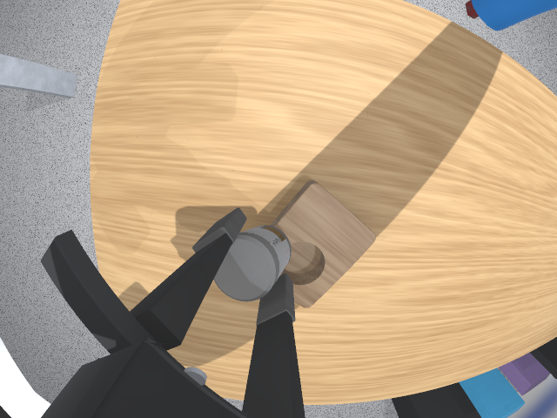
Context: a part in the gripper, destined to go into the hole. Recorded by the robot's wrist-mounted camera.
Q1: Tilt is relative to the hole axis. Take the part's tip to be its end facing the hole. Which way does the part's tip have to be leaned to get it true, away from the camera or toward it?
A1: Toward

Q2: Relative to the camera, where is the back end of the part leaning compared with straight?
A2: Toward the camera

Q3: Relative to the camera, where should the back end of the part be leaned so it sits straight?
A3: Away from the camera

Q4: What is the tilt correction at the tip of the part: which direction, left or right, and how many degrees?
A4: Left, 10°

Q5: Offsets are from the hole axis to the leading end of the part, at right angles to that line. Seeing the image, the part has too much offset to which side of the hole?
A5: The left

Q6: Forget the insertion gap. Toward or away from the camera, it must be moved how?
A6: Away from the camera

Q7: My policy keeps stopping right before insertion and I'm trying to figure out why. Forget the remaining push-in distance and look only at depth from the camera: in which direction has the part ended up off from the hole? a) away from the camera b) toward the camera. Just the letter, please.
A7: b

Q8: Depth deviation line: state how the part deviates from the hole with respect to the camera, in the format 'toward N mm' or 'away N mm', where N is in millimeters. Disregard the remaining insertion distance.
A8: toward 18 mm
